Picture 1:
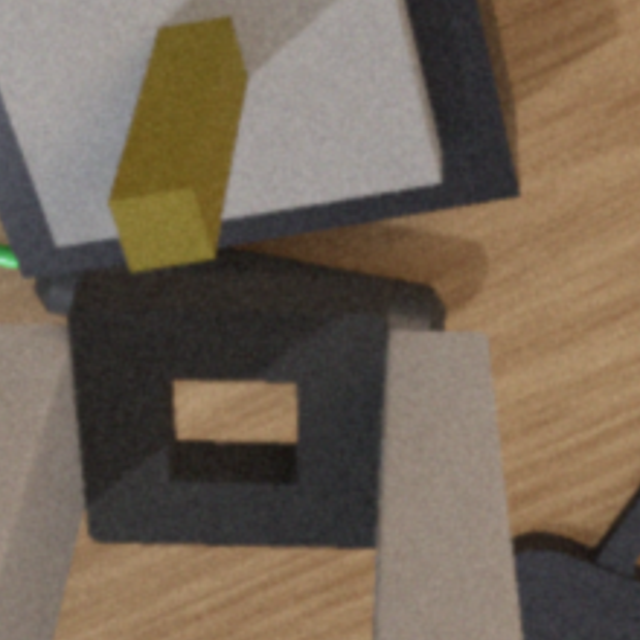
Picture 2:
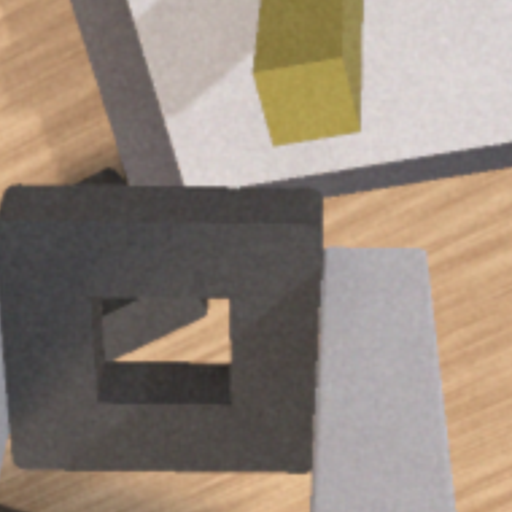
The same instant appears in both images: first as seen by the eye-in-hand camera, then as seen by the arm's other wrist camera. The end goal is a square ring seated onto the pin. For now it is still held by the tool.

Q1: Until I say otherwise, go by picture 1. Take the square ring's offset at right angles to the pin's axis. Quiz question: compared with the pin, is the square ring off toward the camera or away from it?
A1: Toward it
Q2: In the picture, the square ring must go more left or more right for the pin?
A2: More left
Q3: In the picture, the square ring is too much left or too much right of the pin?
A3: Too much right
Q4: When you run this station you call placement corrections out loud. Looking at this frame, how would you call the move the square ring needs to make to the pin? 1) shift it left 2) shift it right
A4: 1
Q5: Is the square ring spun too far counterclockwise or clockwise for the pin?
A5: Clockwise
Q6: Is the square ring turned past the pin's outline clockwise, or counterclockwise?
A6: clockwise
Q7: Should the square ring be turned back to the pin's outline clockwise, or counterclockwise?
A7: counterclockwise
